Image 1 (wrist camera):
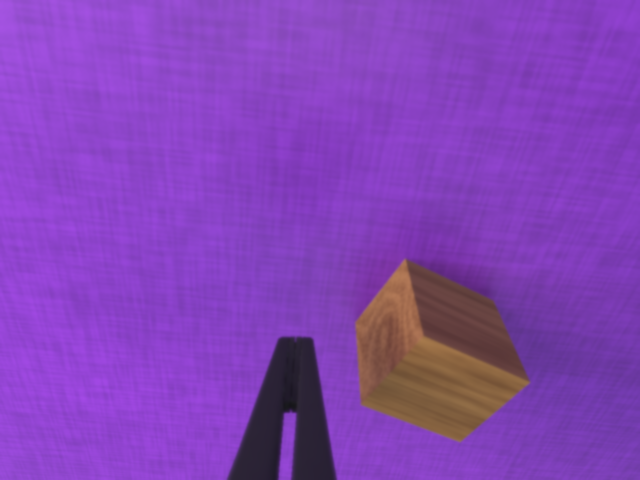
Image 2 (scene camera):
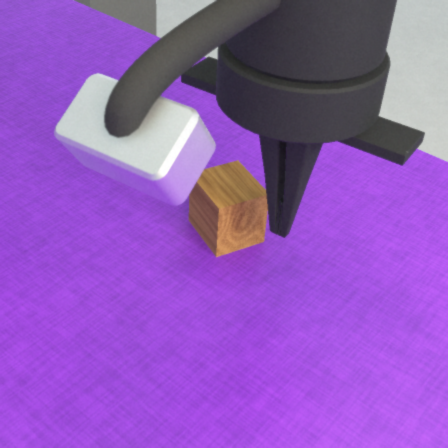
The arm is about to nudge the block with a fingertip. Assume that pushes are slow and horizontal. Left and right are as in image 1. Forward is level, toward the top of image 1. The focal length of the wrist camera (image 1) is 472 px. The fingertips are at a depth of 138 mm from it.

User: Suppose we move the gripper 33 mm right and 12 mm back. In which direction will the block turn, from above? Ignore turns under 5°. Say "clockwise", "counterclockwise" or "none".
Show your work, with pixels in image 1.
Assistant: The push goes from (296, 341) to (406, 371).
In image 1, it goes mostly right.
The center of mass is at (432, 348). Projected to the push's height, it's at (440, 380).
The push's line passes through the center of mass.
Pushing right, through the center of mass, slides it with almost no turn.
Answer: none
